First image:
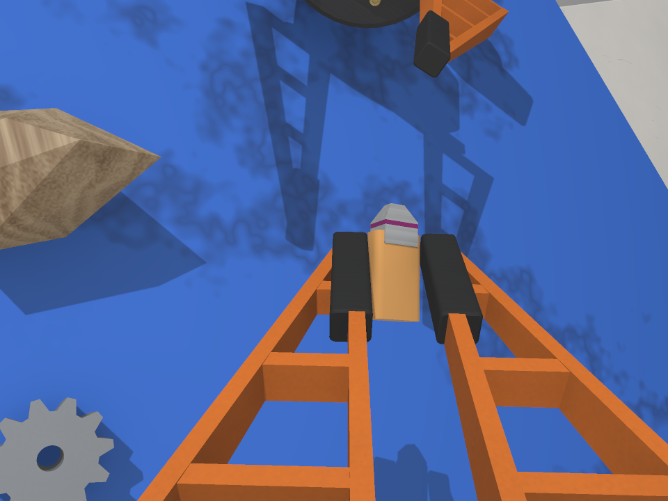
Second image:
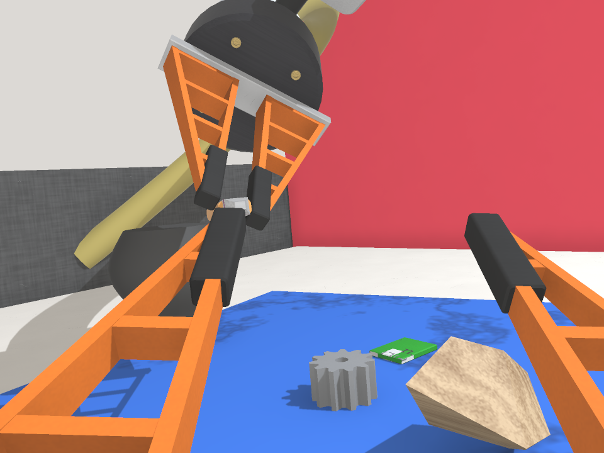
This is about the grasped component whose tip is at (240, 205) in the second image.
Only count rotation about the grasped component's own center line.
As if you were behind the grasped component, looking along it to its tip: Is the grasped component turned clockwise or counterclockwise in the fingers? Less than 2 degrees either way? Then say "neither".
Clockwise
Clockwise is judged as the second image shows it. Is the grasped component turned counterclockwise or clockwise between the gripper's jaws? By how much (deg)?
Counterclockwise, 28 degrees
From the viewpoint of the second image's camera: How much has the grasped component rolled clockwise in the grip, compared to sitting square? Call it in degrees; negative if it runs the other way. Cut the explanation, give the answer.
-28
